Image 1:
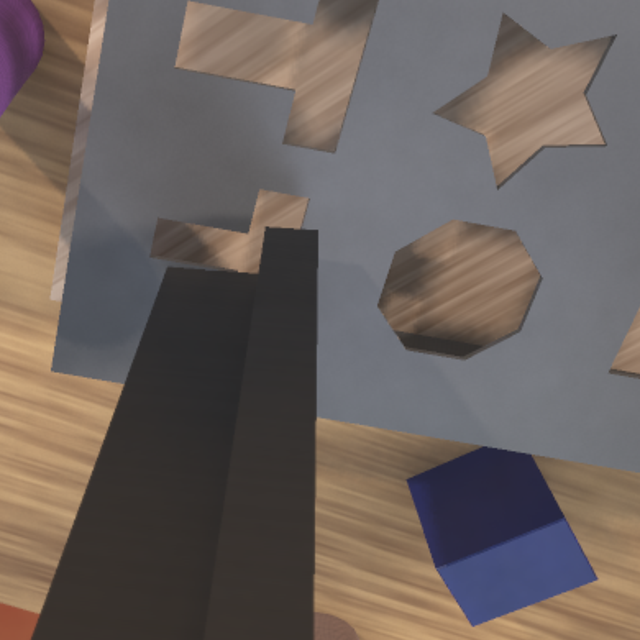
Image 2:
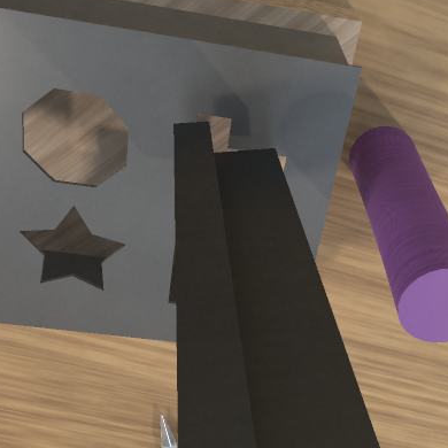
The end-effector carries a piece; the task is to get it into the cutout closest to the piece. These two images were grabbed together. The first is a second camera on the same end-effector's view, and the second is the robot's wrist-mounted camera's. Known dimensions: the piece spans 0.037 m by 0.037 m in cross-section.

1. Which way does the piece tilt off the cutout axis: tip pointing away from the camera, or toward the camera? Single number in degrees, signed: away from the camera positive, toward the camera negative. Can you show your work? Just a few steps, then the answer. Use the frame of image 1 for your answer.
Tip at (238, 292)
50 mm back along its center line: (218, 399)
If it were straight, that would be at (251, 406)
The difference has a component of 8.5 px toward the camera
At about 4.03 px/mm, that's 8.5 / 4.03 = 2.1 mm
Its back end leans asin(2.1 / 50) = 2° that way, so its tip points away from the camera
=> 2
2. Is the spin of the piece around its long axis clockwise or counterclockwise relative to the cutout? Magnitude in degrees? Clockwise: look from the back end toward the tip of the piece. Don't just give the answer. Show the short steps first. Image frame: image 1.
Across its tip, its midline runs from (167, 286) to (312, 298)
Matched to the cutout, that would run from (168, 275) to (310, 309)
So it's rolled about 10° counterclockwise
=> Counterclockwise, 10 deg
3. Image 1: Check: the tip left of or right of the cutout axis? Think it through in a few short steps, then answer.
Tip at (238, 292), cutout at (223, 250)
Gap along the axis ≈ 12.8 mm
Pushed straight in, it lands at (236, 269)
Its miss has a component of 11.3 px right
Scale that way ≈ 3.77 px/mm
Offset = 11.3 / 3.77 = 3.0 mm
=> Right
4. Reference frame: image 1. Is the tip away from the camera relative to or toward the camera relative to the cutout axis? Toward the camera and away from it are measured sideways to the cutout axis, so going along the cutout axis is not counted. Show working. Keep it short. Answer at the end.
Image 1: tip at (238, 292), cutout at (223, 250)
Image 2: tip at (227, 164), cutout at (238, 163)
Let g be the gap along the axis, d the offset away from image 1's camera, and s the offset to the right in image 1
s ≈ 3.0 mm
In image 1 it looks 11.0 mm out along the axis: 0.43 g + 0.9 d - 0.01 s = 11.0
In image 2 it looks 1.0 mm out along the axis: 0.44 g - 0.87 d + 0.21 s = 1.0
Solving: g = 12.9 mm, d = 6.1 mm
=> Away
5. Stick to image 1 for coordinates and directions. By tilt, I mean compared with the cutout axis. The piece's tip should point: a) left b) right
a
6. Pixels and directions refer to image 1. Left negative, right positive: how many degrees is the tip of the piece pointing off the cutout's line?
7°
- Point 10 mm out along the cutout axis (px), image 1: (224, 267)
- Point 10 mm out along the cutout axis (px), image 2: (237, 174)
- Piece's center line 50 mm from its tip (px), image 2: (240, 239)
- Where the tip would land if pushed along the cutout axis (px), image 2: (228, 150)
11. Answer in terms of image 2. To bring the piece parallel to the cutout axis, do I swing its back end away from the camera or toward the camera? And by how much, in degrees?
0 deg
